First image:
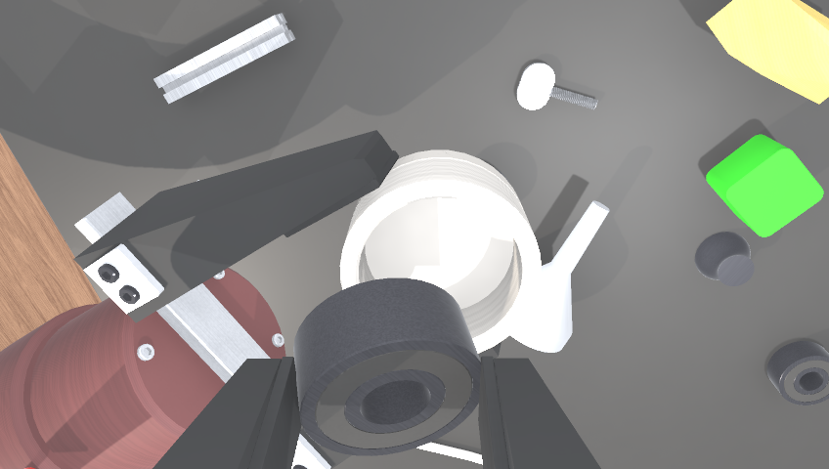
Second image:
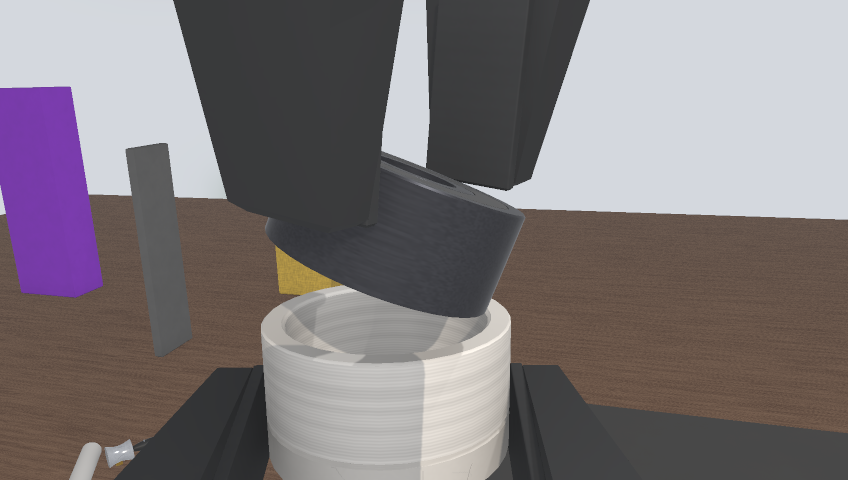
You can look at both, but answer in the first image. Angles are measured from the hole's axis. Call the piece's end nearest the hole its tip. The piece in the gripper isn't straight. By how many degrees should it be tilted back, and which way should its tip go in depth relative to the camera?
17°, tip away from the camera

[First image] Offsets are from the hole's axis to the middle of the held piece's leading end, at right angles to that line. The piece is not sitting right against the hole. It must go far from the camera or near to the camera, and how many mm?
Near to the camera, by 9.5 mm.

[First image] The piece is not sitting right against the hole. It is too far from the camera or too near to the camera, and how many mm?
Too far from the camera, by 9.5 mm.

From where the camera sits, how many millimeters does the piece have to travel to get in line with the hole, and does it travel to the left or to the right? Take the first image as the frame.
13.0 mm, to the right

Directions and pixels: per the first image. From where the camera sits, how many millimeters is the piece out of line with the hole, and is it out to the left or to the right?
13.0 mm, to the left

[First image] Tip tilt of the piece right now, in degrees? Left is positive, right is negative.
+14°
